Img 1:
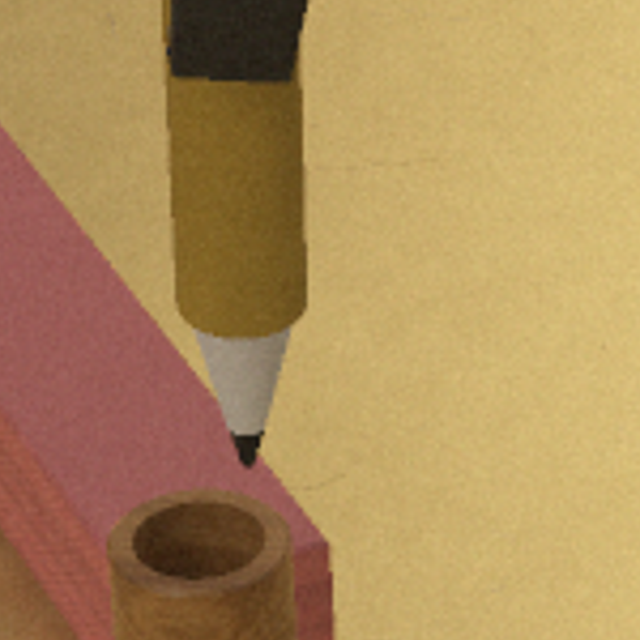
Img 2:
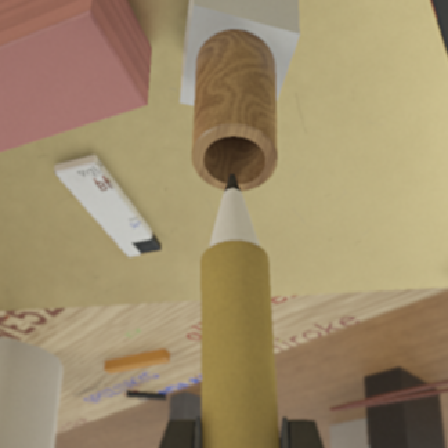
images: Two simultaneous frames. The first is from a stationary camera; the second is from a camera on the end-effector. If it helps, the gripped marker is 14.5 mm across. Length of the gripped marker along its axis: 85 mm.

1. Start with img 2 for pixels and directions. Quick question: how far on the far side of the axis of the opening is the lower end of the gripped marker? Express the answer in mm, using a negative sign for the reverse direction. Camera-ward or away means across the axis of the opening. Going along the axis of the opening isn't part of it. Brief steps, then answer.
Img 2: leading end at (232, 175), opening at (234, 161)
Img 1: leading end at (248, 464), opening at (199, 540)
Let g be the gap along the axis, d the offset away from img 2's camera, and s the offset to the right in img 2
s ≈ -0.5 mm
In img 2 it looks 2.8 mm out along the axis: 0.72 g + 0.7 d = 2.8
In img 1 it looks 6.1 mm across the axis (right is positive): -1.0 d - 0.01 s = 6.1
Solving: g = 9.8 mm, d = -6.1 mm
Final answer: -6.1

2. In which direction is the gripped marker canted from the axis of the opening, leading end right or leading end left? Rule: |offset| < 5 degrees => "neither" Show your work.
Leading end at (232, 175)
50 mm back along its center line: (238, 380)
If it were straight, that would be at (228, 381)
The difference has a component of 9.9 px right
At about 5.1 px/mm, that's 9.9 / 5.1 = 1.9 mm
Its tail end leans asin(1.9 / 50) = 2° that way, so its leading end points left
Final answer: neither

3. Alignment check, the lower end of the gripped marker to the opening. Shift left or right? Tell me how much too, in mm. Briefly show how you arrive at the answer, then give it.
Leading end at (232, 175), opening at (234, 161)
Gap along the axis ≈ 9.9 mm
Pushed straight in, it lands at (232, 141)
Its miss has a component of 2.3 px left
Scale that way ≈ 4.2 px/mm
Offset = 2.3 / 4.2 = 0.5 mm
Final answer: right, 0.5 mm
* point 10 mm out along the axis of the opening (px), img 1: (194, 469)
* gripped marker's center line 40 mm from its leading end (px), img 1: (237, 174)
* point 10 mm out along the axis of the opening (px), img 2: (234, 195)
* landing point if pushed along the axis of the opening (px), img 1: (252, 534)
